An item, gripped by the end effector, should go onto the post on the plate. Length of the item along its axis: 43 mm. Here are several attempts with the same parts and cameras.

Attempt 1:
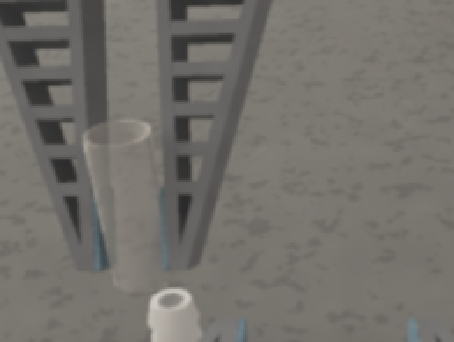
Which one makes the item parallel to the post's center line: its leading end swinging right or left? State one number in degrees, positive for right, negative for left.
0
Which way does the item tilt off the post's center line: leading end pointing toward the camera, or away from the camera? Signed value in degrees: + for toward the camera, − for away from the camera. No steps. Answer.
0
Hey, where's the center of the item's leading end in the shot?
[144, 275]
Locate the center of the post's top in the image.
[170, 300]

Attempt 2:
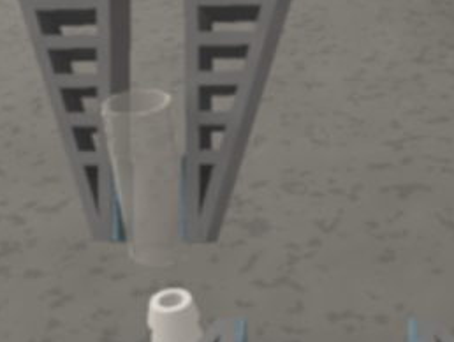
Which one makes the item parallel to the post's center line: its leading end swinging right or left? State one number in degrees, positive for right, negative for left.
0
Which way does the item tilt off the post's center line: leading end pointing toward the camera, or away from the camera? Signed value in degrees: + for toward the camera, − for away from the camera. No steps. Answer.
0
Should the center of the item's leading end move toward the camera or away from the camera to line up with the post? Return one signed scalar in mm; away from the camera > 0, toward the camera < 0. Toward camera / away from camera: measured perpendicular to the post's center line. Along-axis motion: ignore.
0
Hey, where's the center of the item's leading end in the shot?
[161, 250]
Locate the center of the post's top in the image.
[170, 300]

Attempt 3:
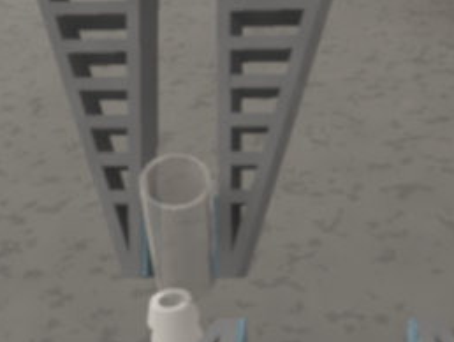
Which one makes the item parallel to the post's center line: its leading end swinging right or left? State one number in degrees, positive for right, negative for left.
1
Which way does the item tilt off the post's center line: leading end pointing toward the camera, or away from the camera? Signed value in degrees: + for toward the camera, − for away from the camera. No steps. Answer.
-25
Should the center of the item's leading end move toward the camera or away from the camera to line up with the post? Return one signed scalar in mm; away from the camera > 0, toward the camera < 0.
0
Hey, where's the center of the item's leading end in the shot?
[186, 277]
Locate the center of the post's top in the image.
[170, 300]

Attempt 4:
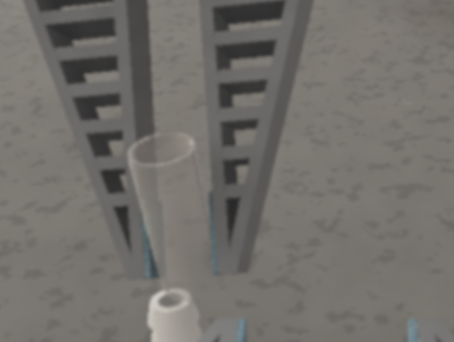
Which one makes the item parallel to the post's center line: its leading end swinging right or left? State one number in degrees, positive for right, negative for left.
-4
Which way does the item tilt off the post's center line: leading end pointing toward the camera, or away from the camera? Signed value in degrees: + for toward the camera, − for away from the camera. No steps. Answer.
-4
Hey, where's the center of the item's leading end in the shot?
[193, 282]
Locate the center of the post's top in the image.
[170, 300]

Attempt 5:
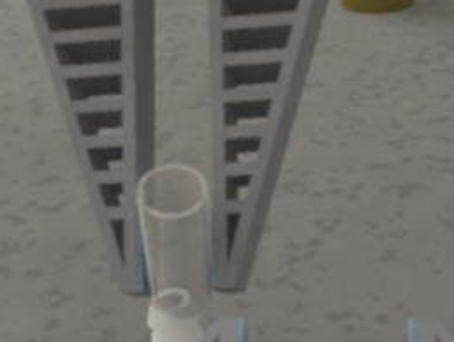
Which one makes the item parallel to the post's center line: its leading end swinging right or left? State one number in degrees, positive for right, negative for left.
2
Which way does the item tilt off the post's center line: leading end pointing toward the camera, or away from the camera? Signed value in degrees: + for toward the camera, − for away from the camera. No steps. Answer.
-22
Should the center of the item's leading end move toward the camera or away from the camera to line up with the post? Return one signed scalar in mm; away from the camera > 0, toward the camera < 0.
3
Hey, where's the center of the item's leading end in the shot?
[183, 293]
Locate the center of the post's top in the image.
[170, 300]

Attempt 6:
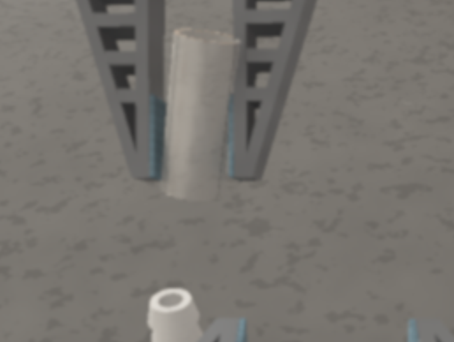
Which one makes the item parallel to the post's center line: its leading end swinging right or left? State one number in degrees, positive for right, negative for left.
13
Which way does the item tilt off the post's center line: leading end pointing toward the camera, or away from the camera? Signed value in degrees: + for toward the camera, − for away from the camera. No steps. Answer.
7
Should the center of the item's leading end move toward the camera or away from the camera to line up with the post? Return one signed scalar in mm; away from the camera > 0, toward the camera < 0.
-10
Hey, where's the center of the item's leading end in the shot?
[191, 191]
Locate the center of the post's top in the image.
[170, 300]

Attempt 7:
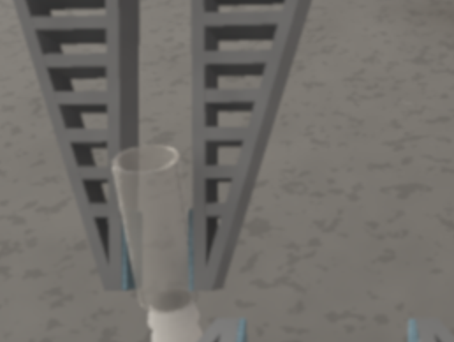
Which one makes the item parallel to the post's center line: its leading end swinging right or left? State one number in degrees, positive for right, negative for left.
0
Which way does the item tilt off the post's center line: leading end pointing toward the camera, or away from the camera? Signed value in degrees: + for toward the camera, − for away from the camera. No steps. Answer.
0
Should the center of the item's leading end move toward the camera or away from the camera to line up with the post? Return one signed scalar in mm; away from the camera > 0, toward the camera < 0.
0
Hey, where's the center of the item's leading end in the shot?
[169, 296]
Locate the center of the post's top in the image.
[170, 300]
